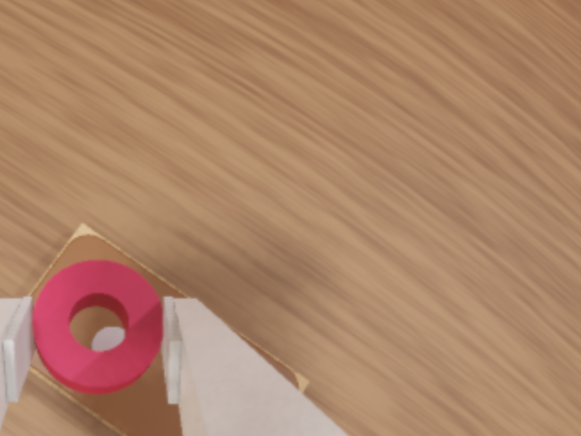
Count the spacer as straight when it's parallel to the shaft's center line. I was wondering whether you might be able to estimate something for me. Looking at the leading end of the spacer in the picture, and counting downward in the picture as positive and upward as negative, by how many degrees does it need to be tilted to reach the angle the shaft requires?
-8°
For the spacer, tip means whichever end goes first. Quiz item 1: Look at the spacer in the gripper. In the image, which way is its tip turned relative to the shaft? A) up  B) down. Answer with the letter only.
B
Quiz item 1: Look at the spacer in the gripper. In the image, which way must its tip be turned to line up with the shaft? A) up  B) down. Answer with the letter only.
A
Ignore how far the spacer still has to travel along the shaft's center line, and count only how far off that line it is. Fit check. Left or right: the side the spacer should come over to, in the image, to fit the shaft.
Right
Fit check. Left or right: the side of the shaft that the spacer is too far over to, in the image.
Left
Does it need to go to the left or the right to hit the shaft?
right
